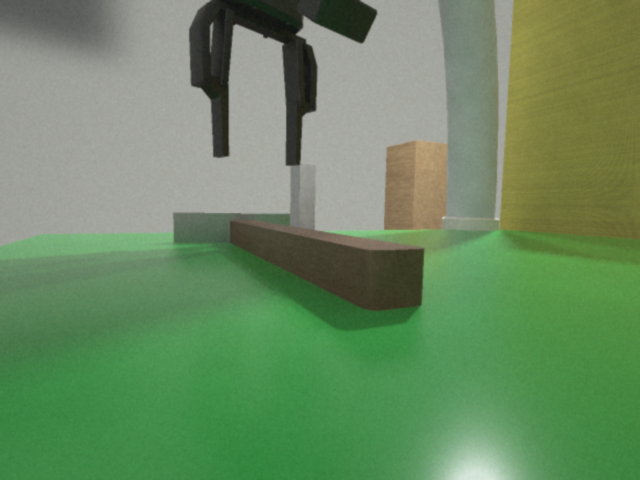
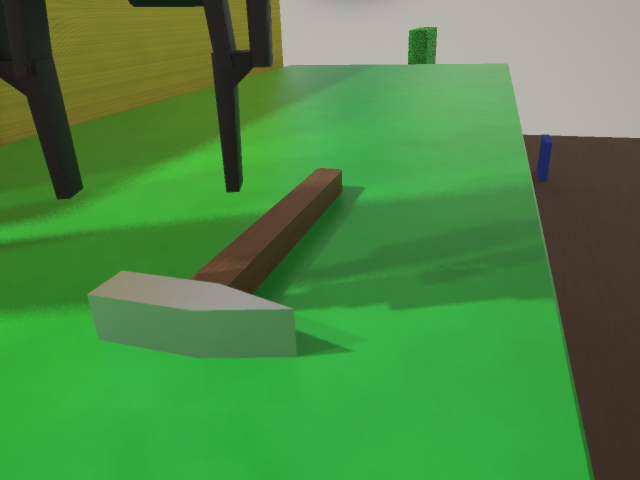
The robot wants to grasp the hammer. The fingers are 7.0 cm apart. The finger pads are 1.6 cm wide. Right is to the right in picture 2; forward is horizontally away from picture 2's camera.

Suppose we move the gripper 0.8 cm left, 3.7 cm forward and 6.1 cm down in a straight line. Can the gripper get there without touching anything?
No.
